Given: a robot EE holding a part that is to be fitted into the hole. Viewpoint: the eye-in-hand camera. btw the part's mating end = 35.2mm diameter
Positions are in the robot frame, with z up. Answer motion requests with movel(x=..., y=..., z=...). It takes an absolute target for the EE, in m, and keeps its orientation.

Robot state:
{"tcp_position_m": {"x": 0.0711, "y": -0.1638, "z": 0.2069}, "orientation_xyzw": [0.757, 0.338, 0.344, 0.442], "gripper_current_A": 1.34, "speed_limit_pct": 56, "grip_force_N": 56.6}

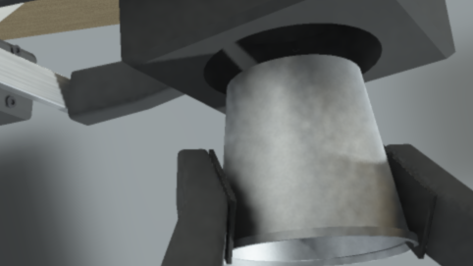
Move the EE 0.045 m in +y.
movel(x=0.0711, y=-0.1188, z=0.2069)
